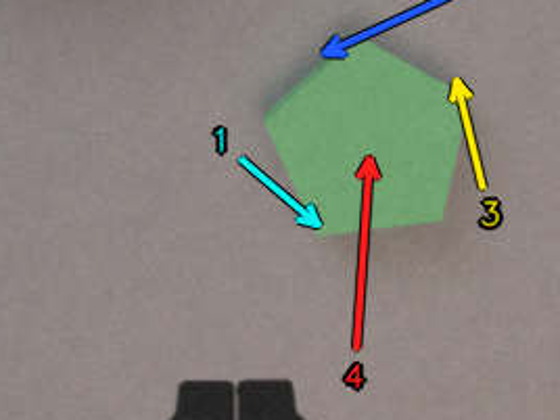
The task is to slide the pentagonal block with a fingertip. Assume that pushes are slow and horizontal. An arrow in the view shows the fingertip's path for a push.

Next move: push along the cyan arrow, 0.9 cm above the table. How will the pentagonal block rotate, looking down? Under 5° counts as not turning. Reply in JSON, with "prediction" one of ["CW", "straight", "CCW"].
{"prediction": "CCW"}
